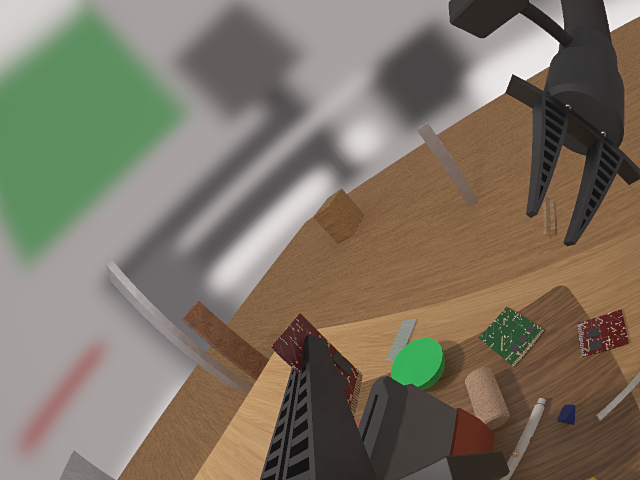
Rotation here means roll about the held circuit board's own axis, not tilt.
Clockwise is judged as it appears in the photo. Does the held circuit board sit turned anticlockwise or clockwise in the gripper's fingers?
Anticlockwise
